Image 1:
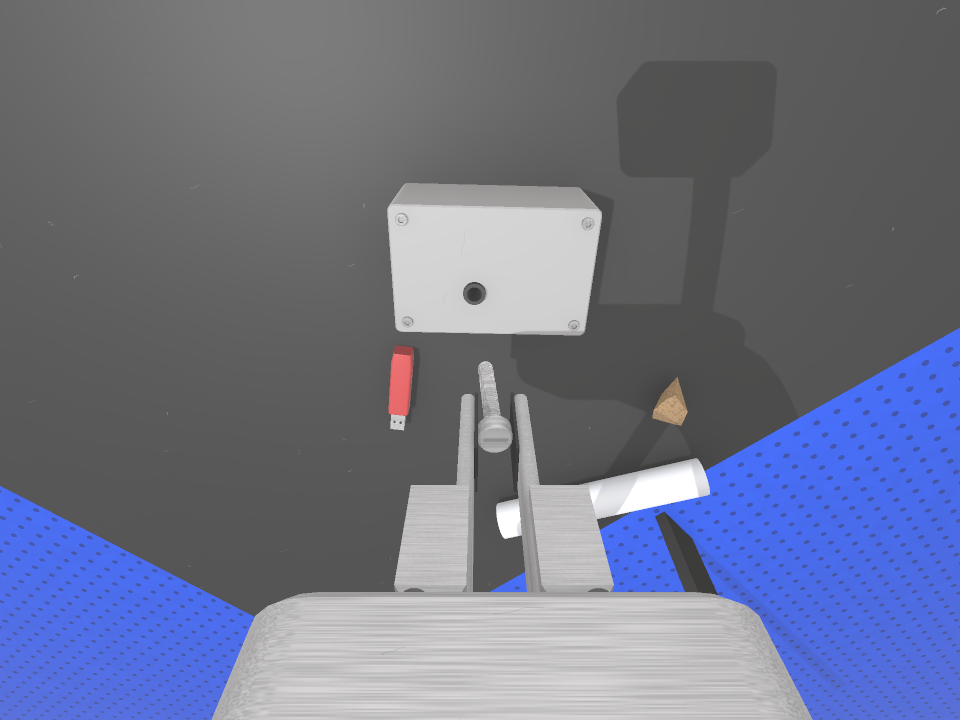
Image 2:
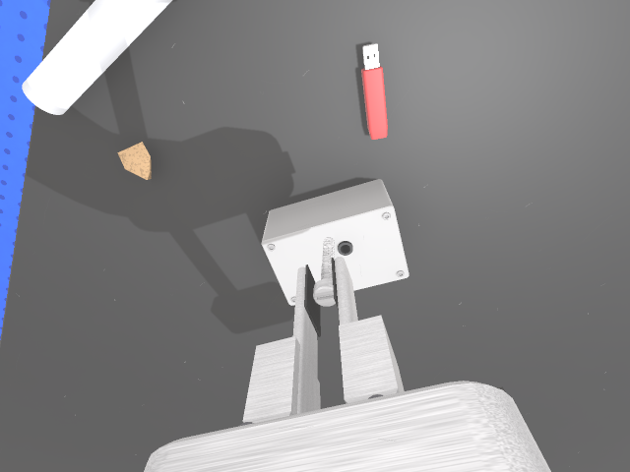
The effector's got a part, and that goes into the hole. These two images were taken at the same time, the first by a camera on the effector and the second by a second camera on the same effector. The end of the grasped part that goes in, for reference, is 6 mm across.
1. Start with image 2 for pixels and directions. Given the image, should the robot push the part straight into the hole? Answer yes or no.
No. Tilt the part's tail end 4° right, pivoting on its tip. Shift the part 9.0 mm right and 20.6 mm farther from the camera. Then slide it straight in.
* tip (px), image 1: (485, 367)
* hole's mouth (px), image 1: (474, 294)
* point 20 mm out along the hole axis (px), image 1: (473, 314)
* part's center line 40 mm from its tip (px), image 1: (494, 430)
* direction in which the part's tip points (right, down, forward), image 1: [-0.06, -0.51, 0.86]
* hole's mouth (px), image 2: (345, 249)
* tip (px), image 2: (328, 241)
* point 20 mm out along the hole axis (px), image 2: (348, 268)
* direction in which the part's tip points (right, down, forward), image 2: [0.06, -0.52, 0.85]
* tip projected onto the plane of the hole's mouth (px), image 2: (327, 221)
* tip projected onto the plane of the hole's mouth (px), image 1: (484, 340)
